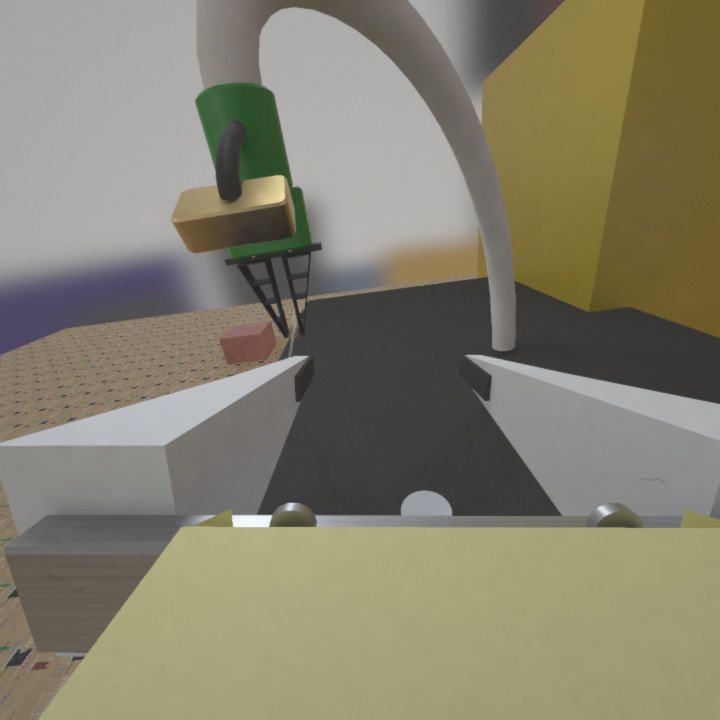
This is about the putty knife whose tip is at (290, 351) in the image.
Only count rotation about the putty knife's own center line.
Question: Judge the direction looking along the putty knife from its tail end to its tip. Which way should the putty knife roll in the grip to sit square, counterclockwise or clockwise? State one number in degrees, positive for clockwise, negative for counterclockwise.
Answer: 20
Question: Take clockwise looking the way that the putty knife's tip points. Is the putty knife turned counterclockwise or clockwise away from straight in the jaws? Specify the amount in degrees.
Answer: counterclockwise, 20°
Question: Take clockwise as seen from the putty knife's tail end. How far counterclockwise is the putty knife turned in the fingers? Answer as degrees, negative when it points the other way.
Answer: 20
